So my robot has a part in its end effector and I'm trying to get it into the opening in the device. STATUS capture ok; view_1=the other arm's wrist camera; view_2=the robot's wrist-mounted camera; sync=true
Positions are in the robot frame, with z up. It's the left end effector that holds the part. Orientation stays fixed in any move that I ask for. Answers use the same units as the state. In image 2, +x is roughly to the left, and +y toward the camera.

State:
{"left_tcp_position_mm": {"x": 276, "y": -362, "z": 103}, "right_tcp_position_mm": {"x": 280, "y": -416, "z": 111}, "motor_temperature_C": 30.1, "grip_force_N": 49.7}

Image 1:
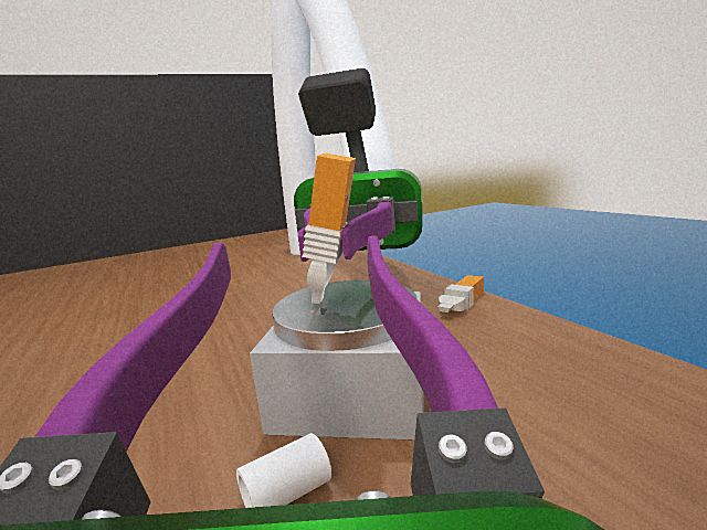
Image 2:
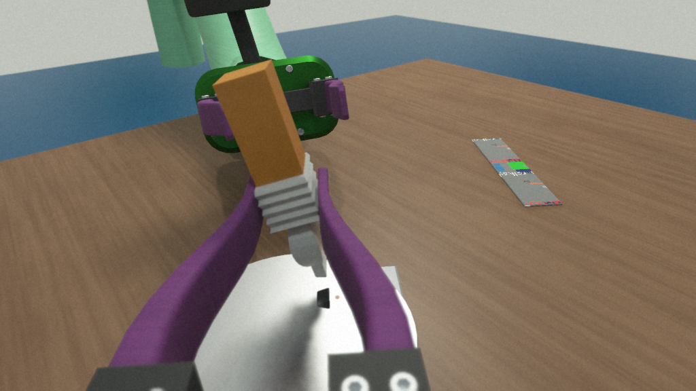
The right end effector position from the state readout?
{"x": 280, "y": -416, "z": 111}
